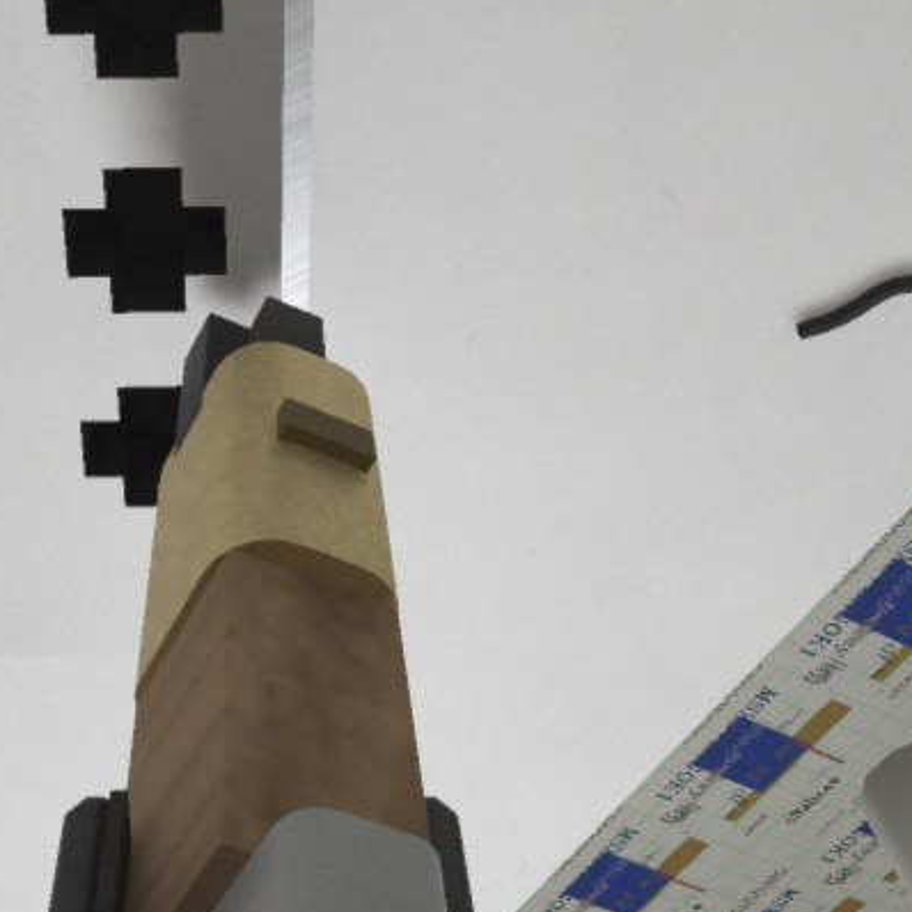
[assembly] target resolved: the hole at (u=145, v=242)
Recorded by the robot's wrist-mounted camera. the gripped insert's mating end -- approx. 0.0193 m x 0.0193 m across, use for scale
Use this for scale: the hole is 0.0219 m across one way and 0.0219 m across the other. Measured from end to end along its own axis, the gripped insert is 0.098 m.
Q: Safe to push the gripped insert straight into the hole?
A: No. Tilt the gripped insert's tail end 2.3° right, pivoting on its tip. Turn it 25.4° counterclockwise, as seen from its tail end. Move the gripped insert 1.6 cm left and 1.2 cm toward the camera. Then slide it straight in.

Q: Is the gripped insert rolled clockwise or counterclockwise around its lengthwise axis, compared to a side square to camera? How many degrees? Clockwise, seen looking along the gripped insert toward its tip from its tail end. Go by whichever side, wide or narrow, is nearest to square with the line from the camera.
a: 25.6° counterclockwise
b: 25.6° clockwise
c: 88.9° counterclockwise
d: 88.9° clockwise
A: b

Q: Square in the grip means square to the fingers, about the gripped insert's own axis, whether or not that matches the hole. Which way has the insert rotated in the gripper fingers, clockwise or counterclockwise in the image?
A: Clockwise

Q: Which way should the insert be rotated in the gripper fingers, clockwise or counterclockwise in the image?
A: Counterclockwise
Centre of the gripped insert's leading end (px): (263, 360)
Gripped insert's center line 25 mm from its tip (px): (263, 474)
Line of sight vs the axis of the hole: 26.0°
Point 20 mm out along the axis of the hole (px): (138, 314)
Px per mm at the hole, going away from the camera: 6.6
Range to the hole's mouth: 16.5 cm
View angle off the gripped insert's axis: 31.5°
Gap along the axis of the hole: 1.1 cm
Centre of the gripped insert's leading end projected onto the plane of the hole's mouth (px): (259, 319)
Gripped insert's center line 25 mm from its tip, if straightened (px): (272, 474)
